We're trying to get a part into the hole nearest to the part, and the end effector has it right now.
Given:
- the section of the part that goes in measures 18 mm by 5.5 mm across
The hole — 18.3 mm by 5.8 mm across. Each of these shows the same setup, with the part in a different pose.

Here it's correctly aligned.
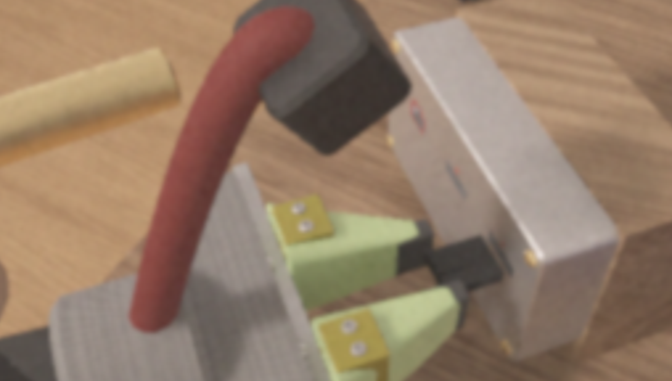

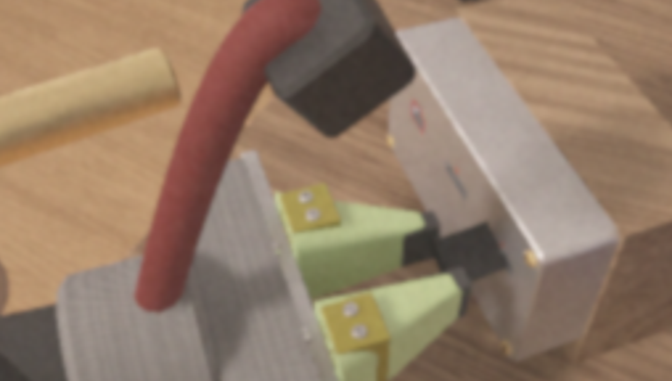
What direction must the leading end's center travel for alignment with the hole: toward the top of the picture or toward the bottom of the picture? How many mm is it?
Down, 3.7 mm
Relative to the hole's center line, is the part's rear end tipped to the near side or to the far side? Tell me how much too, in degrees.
Near side, 2.2°
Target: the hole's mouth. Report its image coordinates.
(500, 254)
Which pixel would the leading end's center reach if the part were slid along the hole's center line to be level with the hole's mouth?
(496, 244)
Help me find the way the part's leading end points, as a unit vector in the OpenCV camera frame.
[0.90, -0.29, 0.32]
